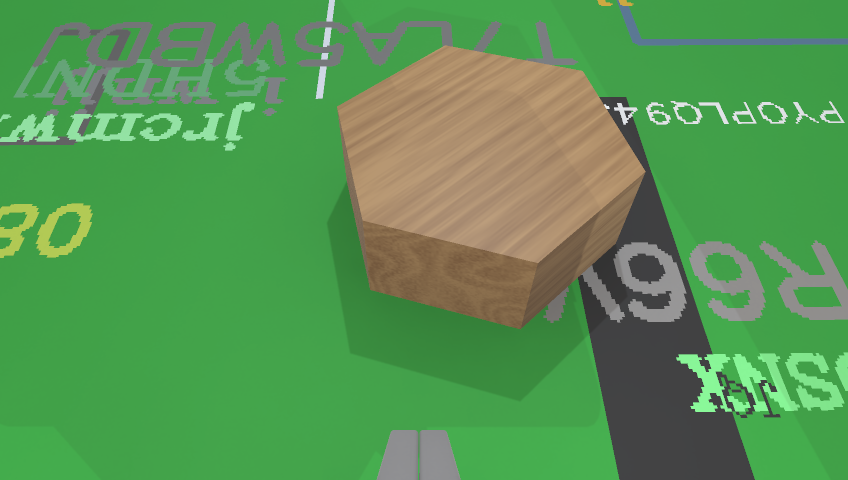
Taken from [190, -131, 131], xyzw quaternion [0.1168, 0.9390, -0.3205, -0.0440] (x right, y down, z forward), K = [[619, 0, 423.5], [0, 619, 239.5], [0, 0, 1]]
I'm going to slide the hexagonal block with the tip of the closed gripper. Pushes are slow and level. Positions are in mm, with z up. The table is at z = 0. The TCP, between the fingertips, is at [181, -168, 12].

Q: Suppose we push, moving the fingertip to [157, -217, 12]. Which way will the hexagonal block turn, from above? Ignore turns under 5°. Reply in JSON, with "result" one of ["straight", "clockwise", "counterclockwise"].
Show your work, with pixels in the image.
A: The push goes from [418, 467] to [465, 243].
In the image, it goes mostly up.
The center of mass is at [480, 176]. Projected to the push's height, it's at [479, 180].
The push's line passes through the center of mass.
Pushing up, through the center of mass, slides it with almost no turn.
Answer: {"result": "straight"}

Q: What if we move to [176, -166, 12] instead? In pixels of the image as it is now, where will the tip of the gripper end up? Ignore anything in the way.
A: [446, 470]
